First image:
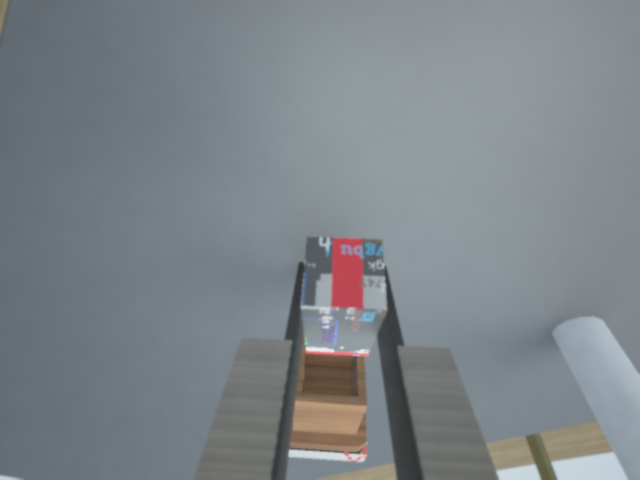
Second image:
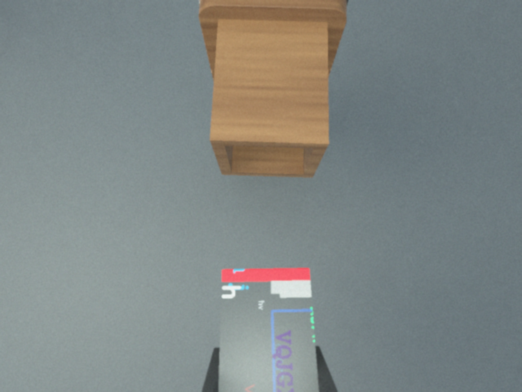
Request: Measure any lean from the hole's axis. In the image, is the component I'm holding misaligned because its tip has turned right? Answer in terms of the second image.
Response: No

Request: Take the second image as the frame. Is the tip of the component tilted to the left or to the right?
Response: The tip is tilted to the left.

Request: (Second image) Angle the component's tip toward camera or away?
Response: toward
